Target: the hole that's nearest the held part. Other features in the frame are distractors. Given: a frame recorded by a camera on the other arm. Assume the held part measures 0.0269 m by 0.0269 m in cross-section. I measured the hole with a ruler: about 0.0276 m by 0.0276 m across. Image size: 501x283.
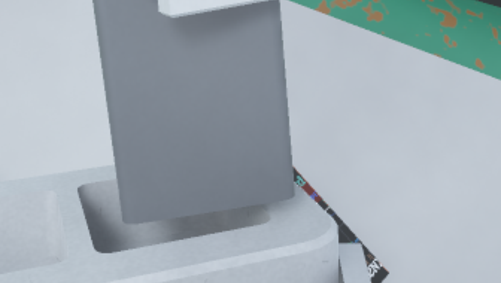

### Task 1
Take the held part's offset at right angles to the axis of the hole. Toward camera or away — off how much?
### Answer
1.6 mm away from the camera.
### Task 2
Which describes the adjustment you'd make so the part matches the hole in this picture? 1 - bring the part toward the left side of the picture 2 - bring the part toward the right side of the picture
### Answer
1
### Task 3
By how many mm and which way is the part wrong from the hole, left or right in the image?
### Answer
5.8 mm right
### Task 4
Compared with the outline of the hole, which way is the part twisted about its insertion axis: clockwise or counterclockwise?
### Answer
It's twisted clockwise.
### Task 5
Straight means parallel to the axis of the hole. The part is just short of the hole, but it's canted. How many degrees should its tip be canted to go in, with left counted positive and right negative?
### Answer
+3°
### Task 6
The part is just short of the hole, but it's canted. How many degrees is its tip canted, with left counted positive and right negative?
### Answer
-3°
